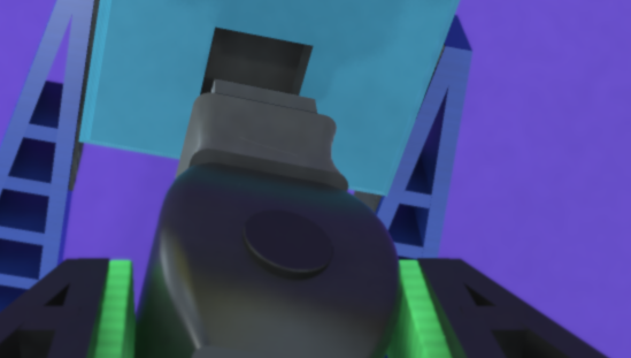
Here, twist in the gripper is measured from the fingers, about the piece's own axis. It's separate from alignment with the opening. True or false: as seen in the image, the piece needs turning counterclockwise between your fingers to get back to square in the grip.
True
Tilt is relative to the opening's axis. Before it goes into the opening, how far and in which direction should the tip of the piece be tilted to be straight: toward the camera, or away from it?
2° away from the camera
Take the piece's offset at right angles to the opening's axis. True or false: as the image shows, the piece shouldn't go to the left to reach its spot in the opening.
True
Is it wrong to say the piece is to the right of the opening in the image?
Yes
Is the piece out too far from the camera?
Yes
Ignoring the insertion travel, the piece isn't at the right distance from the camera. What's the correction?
Bring it closer to the camera.
